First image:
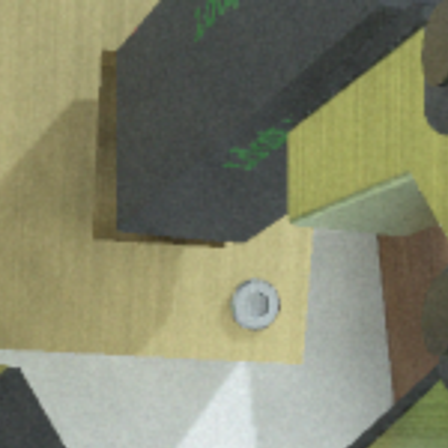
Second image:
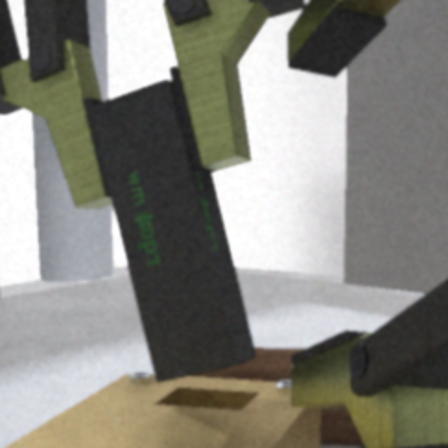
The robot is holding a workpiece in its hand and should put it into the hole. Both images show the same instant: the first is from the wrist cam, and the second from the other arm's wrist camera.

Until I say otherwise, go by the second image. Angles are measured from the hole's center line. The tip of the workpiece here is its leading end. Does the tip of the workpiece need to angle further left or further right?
Further left
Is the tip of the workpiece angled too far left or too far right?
Too far right
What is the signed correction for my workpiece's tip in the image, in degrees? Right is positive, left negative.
-13°
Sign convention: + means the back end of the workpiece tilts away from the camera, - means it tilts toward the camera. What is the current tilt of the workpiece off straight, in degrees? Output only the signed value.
+10
